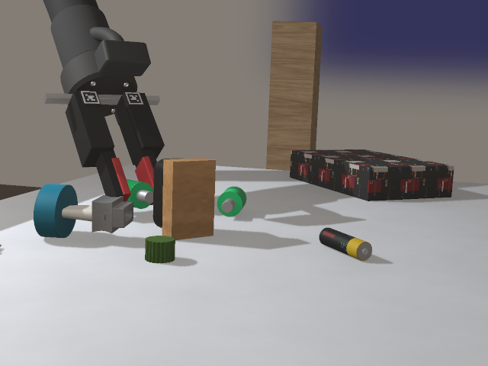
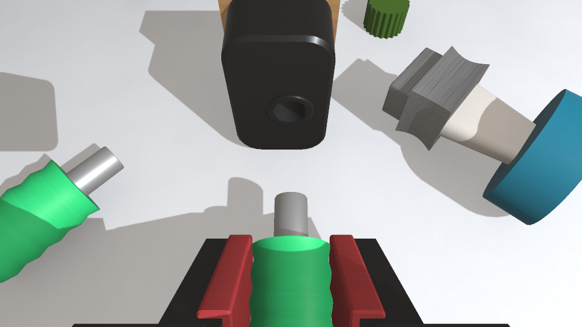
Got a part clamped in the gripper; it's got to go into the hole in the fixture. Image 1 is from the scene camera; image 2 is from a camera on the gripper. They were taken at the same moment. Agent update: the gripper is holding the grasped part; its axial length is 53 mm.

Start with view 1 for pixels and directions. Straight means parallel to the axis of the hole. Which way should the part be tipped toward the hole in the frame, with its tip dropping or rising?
dropping

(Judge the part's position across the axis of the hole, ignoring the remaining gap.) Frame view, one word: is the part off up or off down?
down

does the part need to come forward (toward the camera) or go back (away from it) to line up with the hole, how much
forward, 2.3 mm

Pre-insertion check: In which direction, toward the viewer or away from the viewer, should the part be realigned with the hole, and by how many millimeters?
Toward the viewer, 2.3 mm

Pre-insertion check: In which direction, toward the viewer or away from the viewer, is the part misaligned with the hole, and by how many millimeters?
Away from the viewer, 2.3 mm
